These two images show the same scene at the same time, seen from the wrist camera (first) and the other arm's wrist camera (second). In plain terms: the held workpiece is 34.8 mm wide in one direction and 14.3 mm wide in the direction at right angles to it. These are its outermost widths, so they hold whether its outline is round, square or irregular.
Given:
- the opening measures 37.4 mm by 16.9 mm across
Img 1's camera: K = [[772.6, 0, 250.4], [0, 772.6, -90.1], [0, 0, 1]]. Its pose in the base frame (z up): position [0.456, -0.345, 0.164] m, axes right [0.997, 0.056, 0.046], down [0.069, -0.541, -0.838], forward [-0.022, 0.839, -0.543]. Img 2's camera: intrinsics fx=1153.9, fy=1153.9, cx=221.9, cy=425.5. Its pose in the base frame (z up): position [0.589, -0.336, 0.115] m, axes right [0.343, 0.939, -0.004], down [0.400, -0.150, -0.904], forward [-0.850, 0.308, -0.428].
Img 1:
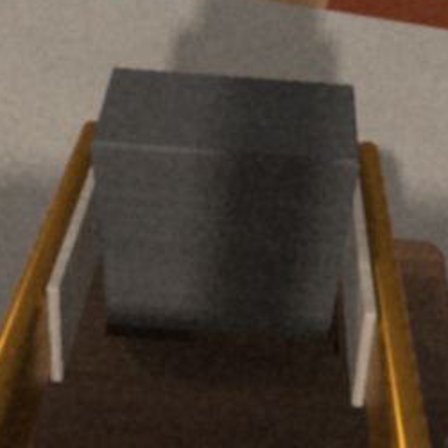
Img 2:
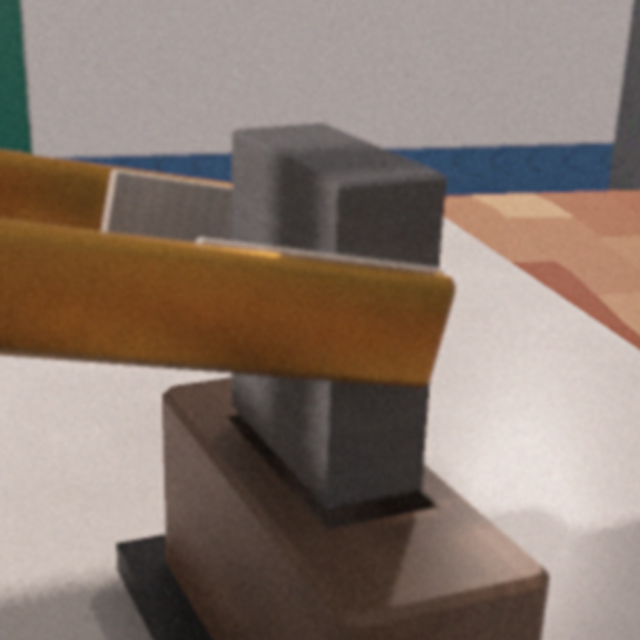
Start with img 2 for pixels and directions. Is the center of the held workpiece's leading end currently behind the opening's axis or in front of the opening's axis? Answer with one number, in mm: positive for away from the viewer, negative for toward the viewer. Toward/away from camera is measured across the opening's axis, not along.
0
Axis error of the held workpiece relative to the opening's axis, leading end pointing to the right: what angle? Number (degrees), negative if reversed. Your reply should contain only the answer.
0
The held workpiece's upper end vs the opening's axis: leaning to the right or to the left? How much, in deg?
0°
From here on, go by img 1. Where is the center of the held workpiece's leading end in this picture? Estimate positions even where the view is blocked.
[221, 291]
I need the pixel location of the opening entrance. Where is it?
[225, 294]
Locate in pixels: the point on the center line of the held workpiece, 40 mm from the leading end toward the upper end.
[228, 126]
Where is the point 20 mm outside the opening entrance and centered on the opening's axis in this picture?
[229, 220]
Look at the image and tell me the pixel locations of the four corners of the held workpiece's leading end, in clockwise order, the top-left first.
[127, 247], [321, 262], [323, 339], [112, 322]
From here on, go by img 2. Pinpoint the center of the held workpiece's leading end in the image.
[319, 447]
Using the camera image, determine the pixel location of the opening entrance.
[324, 458]
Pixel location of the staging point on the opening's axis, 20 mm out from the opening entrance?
[329, 329]
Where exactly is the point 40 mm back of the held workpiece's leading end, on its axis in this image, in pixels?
[329, 172]
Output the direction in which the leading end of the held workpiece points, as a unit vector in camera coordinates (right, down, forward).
[0.00, 0.90, 0.43]
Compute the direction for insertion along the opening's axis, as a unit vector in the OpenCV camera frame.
[0.00, 0.90, 0.43]
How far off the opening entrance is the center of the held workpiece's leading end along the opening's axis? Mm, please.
2 mm
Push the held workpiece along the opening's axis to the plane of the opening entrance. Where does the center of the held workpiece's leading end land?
[319, 456]
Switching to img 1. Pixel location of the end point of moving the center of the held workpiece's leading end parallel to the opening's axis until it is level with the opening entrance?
[220, 296]
